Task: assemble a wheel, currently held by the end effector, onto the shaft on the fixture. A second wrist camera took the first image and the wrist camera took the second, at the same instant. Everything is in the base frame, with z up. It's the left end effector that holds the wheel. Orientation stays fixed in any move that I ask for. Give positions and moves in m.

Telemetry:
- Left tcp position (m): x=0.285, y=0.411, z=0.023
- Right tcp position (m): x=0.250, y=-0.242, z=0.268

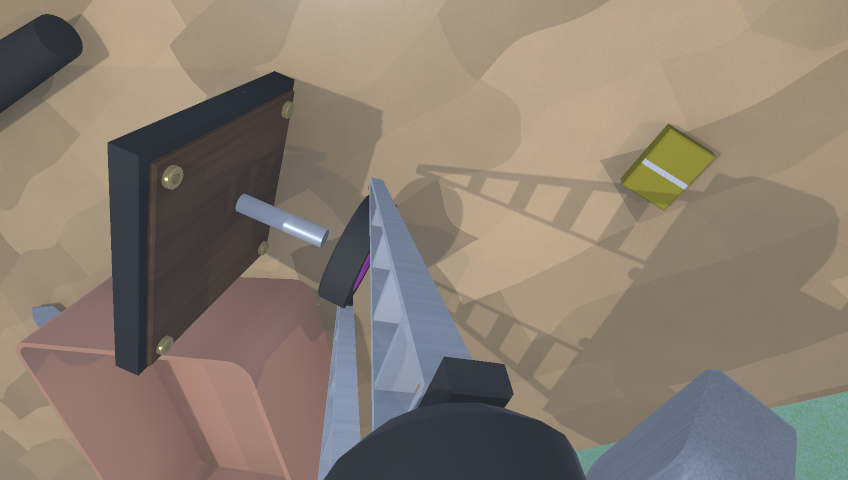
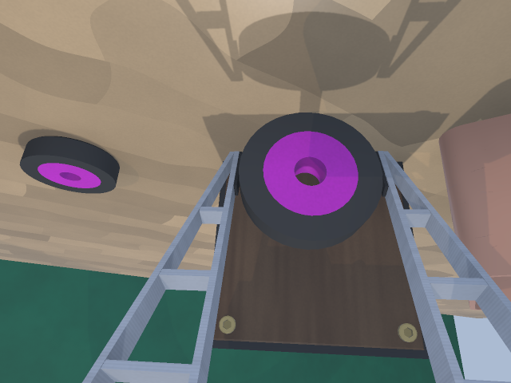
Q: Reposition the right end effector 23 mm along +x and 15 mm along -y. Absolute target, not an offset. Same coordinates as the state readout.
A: x=0.273, y=-0.257, z=0.268
